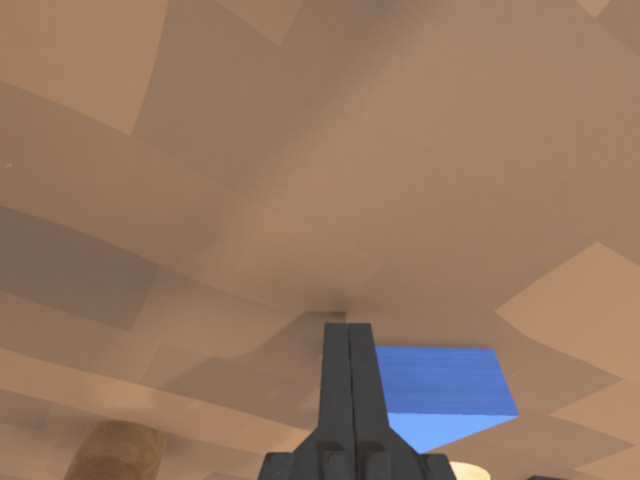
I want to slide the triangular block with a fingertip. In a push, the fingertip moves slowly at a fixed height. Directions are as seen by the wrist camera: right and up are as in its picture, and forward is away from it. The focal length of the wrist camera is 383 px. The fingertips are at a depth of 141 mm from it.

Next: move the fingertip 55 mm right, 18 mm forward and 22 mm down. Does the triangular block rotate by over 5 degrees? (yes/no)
yes

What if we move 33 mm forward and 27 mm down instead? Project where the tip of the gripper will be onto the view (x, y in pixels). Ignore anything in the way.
(341, 376)
